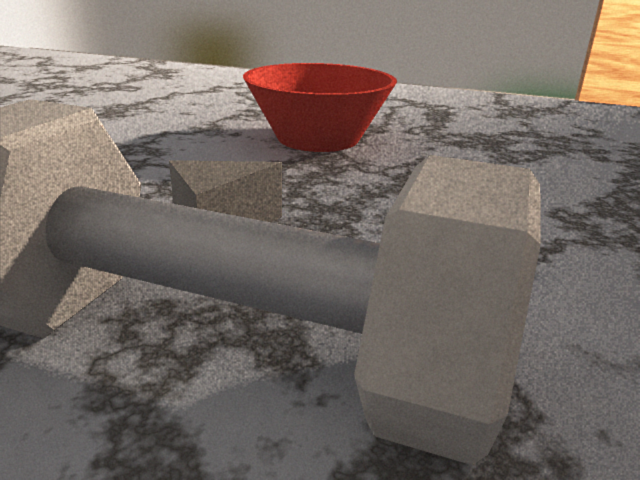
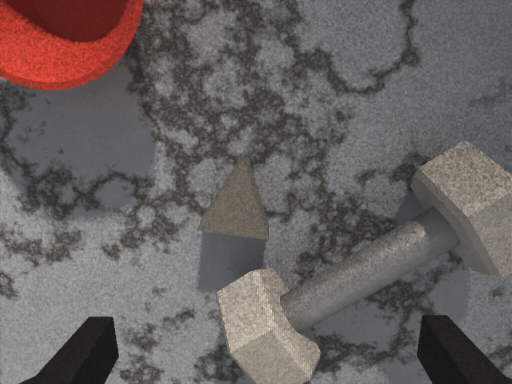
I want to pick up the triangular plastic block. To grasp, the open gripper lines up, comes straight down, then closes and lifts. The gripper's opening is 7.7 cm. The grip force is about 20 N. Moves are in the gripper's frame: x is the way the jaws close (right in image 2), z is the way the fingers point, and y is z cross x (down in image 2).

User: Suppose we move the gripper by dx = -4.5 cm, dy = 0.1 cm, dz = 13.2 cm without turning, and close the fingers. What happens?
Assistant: A finger hits the triangular plastic block on the way in.

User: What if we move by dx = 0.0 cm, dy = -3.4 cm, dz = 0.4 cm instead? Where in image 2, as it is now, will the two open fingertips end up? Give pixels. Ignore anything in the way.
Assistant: (103, 205) and (429, 202)

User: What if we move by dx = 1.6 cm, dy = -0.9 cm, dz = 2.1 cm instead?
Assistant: (190, 264) and (445, 262)

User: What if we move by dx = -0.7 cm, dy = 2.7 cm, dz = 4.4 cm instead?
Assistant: (150, 318) and (346, 318)
